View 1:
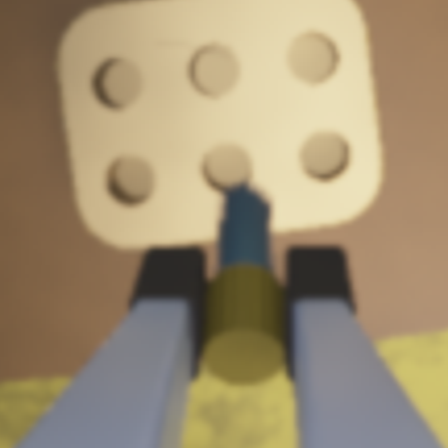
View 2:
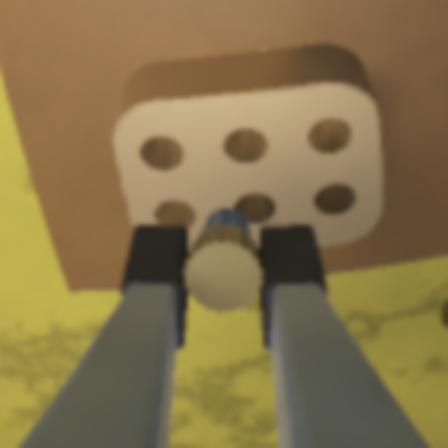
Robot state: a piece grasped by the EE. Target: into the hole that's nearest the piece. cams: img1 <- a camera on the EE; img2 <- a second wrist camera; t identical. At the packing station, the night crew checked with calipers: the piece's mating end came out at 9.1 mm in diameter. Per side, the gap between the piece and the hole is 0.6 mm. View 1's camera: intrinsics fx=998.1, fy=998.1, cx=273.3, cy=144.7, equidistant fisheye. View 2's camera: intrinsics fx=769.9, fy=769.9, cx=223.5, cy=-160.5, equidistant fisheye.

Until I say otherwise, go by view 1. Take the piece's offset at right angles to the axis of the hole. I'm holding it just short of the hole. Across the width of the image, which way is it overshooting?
To the right.
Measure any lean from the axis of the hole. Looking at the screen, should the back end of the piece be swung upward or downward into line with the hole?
upward
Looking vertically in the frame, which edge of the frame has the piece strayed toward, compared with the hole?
The bottom edge
